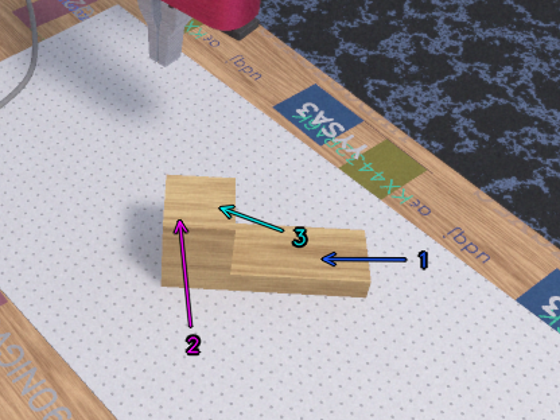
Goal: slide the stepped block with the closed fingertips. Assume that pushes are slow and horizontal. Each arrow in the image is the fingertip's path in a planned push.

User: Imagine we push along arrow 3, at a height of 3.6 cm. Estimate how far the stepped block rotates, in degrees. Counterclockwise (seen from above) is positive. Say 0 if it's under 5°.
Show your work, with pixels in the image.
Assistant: The push goes from (282, 230) to (221, 208).
In the image, it goes mostly left.
The center of mass is at (234, 243). Projected to the push's height, it's at (236, 229).
The push's line passes above the center of mass.
Pushing left, above the center of mass, turns it counterclockwise.
Answer: 8
